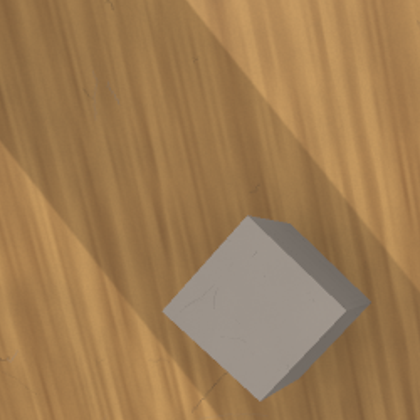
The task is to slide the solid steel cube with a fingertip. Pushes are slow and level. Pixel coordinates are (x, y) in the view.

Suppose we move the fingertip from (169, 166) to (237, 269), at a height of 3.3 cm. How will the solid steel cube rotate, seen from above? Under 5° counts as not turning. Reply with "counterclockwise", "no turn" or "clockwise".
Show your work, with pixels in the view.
In the view, it goes mostly down.
The center of mass is at (276, 306). Projected to the push's height, it's at (263, 309).
The push's line passes through the center of mass.
Pushing down, through the center of mass, slides it with almost no turn.
Answer: no turn
